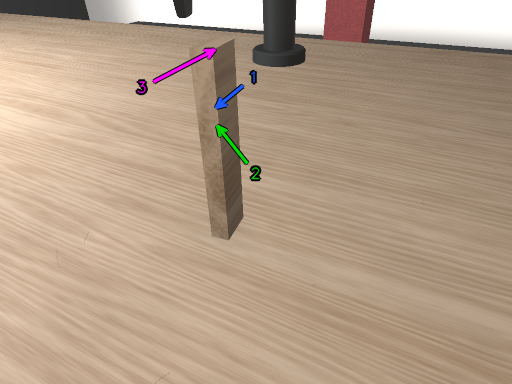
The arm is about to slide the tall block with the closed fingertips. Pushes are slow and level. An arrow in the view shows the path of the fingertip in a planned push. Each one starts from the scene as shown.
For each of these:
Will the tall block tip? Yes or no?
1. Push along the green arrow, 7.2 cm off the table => Yes
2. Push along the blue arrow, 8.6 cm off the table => Yes
